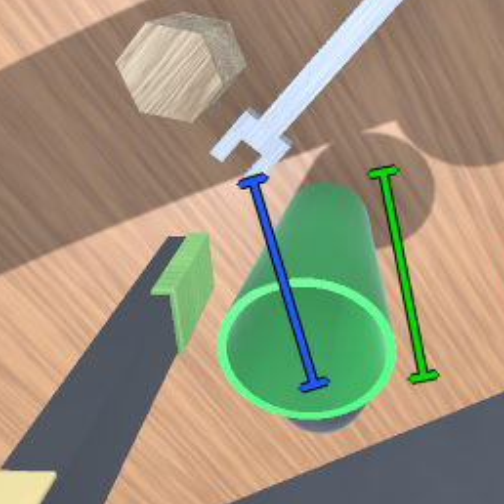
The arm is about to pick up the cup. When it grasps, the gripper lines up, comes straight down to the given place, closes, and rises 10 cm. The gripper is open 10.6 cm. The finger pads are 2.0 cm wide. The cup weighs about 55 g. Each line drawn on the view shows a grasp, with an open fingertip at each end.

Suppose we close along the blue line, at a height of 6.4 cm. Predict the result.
It's held firmly, and lifts cleanly.
